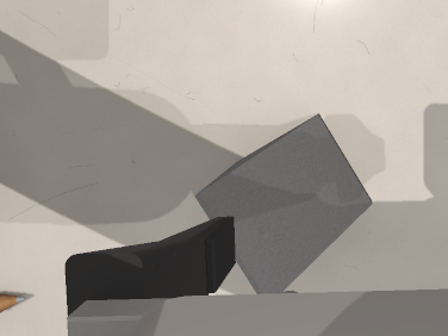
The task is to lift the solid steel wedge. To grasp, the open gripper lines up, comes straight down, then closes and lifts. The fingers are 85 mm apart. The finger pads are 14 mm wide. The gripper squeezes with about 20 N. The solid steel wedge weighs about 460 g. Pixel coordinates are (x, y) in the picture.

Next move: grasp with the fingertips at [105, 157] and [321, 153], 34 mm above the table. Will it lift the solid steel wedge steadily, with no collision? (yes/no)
no
